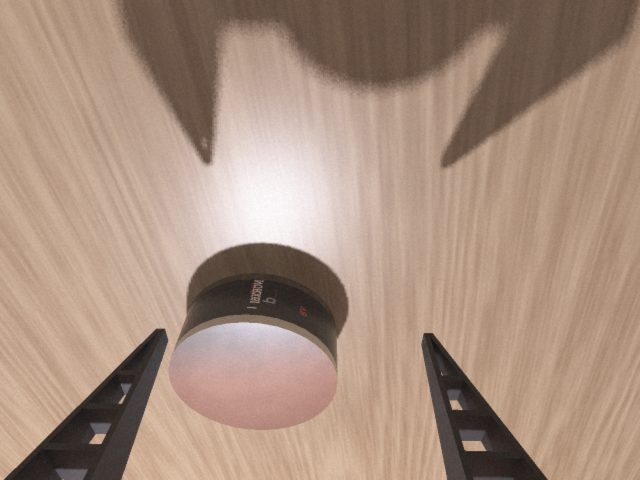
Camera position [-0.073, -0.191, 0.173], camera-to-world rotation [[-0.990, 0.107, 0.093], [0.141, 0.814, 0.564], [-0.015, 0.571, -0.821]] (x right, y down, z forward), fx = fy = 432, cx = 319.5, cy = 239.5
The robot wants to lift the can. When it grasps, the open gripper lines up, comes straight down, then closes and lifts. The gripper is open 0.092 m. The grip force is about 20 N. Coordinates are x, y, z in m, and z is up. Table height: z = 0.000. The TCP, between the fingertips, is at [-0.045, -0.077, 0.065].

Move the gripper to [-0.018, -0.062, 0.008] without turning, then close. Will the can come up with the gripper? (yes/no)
no
